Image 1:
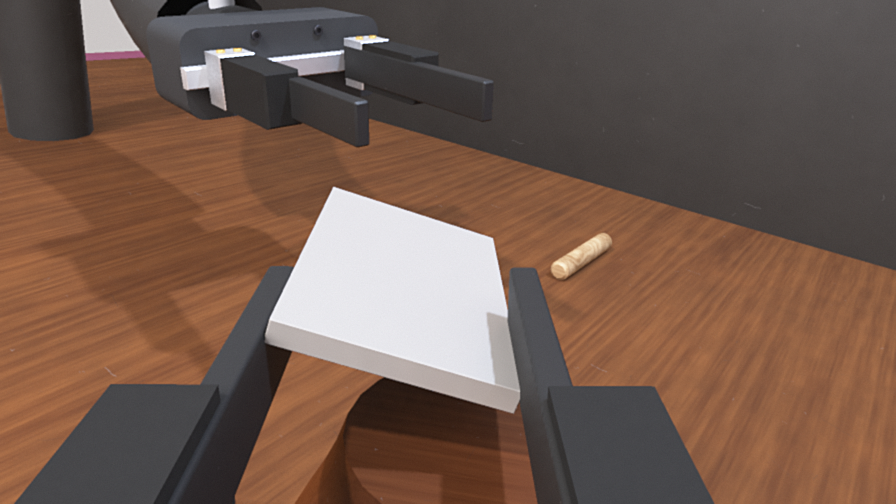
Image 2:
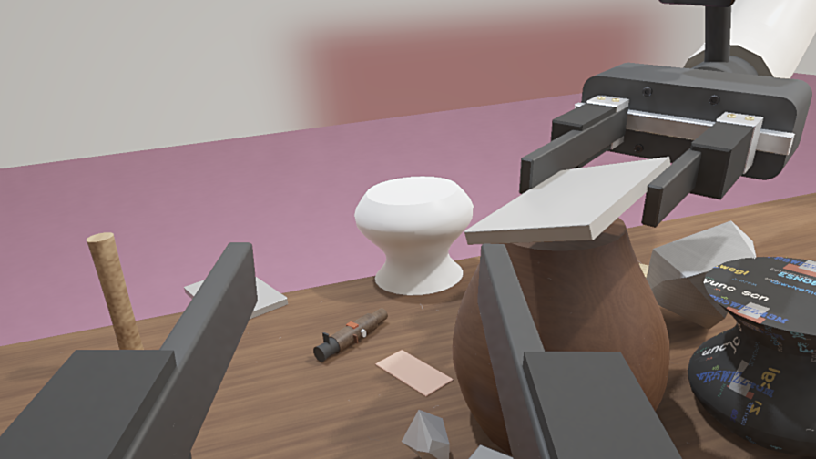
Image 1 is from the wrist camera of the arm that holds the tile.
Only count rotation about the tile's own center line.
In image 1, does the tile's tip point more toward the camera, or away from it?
away
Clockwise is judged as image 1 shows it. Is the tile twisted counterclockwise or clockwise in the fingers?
clockwise
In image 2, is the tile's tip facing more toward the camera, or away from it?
toward
